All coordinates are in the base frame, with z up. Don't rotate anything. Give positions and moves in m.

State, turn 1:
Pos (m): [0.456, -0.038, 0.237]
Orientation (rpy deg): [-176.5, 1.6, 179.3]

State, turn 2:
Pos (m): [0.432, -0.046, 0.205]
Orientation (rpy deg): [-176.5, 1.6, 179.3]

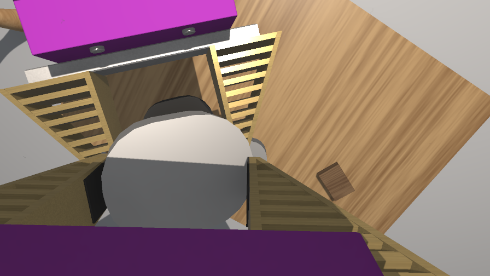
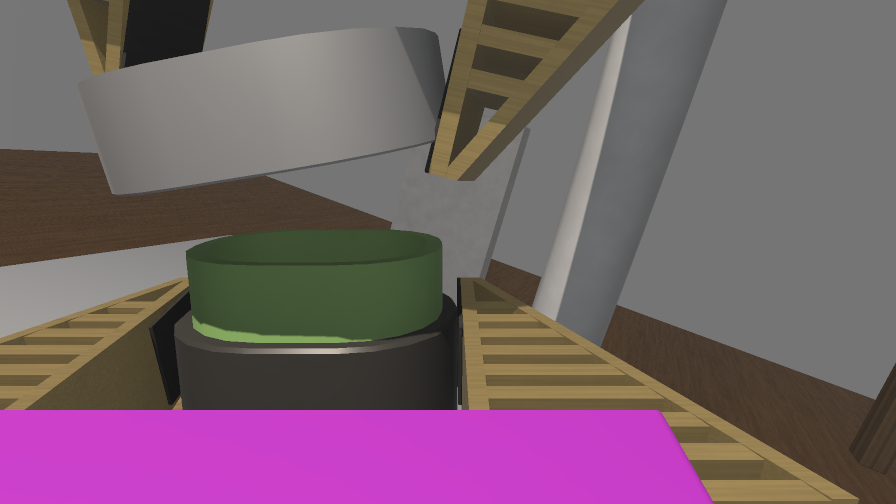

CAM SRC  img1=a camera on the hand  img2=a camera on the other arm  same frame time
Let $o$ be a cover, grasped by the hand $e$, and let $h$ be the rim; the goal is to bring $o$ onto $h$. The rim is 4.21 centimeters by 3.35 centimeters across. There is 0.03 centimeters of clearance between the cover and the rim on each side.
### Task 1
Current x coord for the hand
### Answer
0.432
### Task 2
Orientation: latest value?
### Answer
[-176.5, 1.6, 179.3]
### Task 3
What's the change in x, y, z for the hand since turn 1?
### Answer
[-0.024, -0.008, -0.032]
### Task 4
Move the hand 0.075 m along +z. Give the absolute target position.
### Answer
[0.432, -0.046, 0.280]
